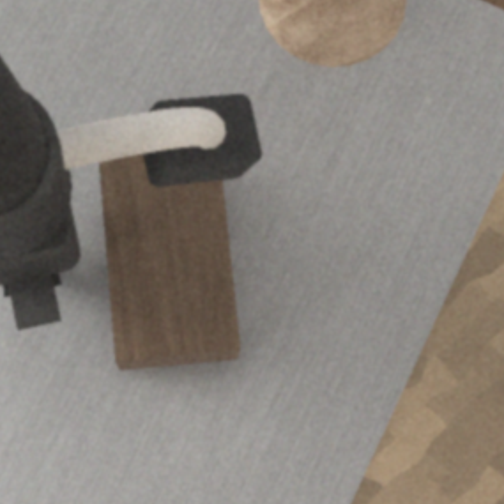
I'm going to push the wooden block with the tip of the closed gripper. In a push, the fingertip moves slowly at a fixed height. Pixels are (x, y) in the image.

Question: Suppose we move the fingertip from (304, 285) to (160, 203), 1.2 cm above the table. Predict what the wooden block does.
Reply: It slides, and turns counterclockwise by about 30° (seen from above).
